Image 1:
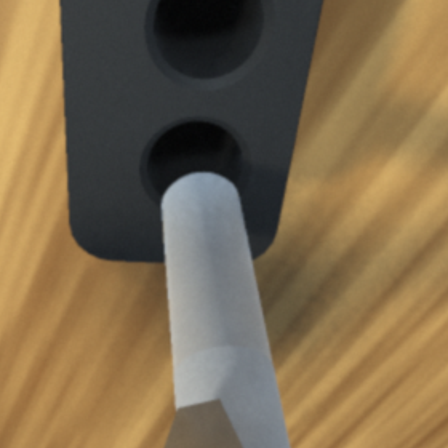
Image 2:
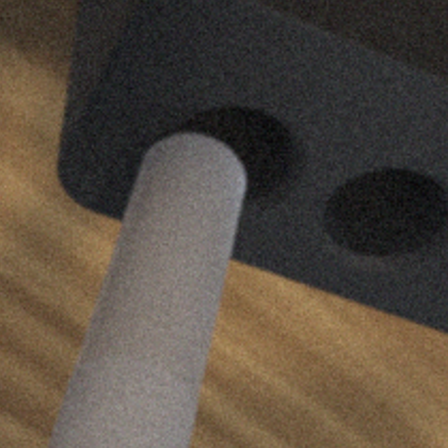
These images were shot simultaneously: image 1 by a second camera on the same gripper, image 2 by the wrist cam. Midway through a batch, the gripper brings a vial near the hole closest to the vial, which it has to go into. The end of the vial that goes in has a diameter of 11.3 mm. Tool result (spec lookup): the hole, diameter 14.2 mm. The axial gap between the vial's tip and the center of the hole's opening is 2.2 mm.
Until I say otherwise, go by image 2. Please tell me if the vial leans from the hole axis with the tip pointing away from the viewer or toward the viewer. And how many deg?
away, 2°
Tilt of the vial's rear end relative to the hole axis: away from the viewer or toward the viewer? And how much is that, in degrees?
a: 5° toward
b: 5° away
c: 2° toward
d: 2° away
c
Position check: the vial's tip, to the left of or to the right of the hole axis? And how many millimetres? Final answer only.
left, 3.9 mm
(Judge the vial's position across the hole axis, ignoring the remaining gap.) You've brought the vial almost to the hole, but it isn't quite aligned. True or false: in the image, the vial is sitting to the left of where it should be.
True
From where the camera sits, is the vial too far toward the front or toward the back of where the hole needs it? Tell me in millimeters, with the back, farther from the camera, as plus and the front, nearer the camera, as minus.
-1.0 mm
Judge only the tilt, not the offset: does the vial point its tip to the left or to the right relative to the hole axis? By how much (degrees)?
right, 10°
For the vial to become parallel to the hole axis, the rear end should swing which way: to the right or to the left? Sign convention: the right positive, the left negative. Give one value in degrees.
10
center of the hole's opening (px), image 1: (195, 169)
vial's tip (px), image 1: (199, 200)
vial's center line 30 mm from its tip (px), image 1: (222, 365)
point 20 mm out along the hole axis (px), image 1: (202, 245)
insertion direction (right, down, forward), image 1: [0.06, -0.61, 0.79]
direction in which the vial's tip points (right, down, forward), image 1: [0.01, -0.74, 0.68]
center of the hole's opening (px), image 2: (230, 163)
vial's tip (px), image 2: (194, 170)
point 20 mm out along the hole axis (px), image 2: (234, 300)
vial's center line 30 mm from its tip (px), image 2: (135, 386)
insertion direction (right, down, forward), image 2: [0.06, -0.72, 0.69]
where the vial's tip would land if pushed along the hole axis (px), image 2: (194, 157)
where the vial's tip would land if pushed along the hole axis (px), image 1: (198, 192)
